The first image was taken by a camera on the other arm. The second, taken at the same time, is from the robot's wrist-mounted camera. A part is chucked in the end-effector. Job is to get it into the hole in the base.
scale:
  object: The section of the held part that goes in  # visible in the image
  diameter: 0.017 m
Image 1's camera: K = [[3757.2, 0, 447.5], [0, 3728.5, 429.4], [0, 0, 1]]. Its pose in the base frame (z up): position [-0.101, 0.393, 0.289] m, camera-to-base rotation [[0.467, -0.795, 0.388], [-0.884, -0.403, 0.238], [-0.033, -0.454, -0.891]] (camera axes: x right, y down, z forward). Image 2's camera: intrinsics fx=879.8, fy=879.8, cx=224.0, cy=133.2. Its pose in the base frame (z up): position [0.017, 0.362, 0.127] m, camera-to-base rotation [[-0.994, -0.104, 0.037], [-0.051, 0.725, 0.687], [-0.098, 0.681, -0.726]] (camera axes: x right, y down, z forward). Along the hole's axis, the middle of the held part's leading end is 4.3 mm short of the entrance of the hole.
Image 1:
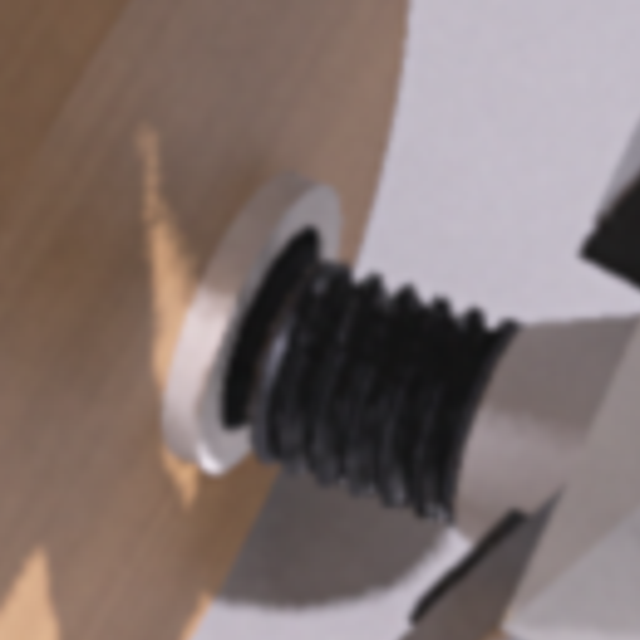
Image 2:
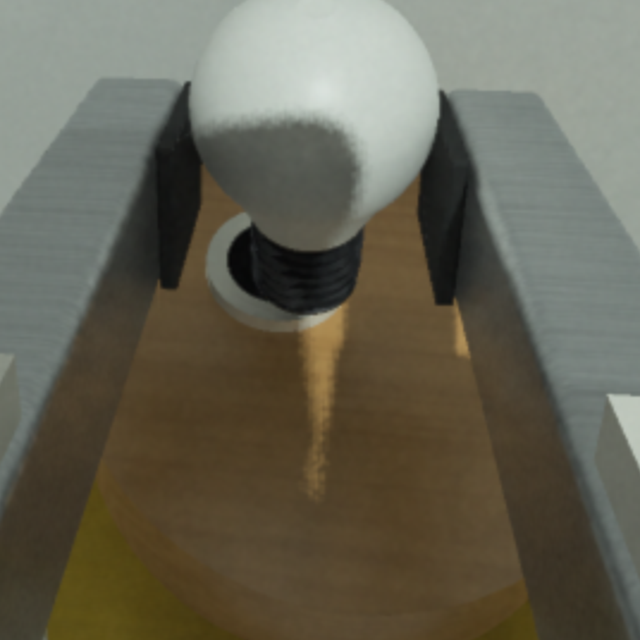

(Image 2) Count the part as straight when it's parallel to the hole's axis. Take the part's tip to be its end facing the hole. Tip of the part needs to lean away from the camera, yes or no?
No

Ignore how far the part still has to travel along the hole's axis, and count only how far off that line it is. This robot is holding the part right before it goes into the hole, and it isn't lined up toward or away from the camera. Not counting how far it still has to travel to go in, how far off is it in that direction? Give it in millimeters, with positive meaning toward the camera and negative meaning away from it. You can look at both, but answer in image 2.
+5.3 mm

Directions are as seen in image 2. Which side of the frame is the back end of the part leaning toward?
Left

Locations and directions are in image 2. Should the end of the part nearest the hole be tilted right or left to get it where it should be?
left

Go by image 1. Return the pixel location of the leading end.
[291, 360]

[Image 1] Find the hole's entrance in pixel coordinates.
[271, 329]

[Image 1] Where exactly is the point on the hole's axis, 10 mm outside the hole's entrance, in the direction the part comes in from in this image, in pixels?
[387, 377]

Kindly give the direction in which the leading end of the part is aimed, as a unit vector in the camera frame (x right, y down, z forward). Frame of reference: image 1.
[-0.92, -0.31, 0.24]

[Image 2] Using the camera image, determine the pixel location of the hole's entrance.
[279, 260]

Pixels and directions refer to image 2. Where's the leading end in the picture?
[305, 272]

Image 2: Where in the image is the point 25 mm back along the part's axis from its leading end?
[309, 165]

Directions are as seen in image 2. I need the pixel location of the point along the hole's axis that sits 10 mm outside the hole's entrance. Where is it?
[282, 220]

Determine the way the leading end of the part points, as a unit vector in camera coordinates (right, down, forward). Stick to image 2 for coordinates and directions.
[0.04, 0.70, 0.71]

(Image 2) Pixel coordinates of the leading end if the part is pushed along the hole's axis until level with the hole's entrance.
[303, 289]

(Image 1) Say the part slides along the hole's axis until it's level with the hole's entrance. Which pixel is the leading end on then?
[240, 339]

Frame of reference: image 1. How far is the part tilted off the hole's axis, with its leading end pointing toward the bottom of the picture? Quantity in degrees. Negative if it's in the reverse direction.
3.8

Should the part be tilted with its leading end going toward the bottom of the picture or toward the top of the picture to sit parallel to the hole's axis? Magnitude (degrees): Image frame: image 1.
3.8° up
